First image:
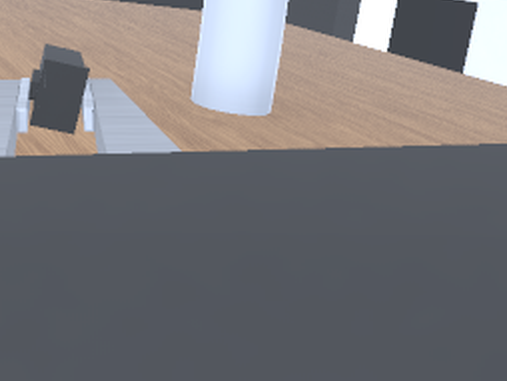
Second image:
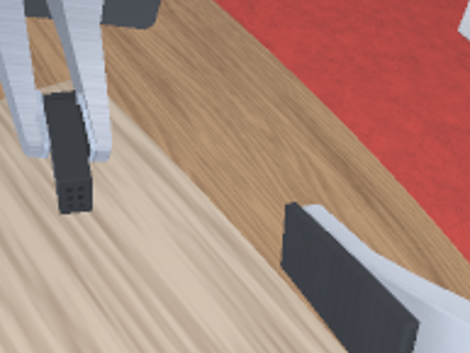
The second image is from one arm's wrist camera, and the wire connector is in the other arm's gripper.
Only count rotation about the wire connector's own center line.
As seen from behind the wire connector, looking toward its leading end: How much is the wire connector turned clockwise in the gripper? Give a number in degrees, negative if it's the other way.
14
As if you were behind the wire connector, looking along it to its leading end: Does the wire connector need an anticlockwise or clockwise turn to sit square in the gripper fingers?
anticlockwise
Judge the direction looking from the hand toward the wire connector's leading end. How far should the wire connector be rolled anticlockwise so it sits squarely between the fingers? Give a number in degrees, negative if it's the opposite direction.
14
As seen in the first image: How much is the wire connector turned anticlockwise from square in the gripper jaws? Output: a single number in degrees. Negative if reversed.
-14
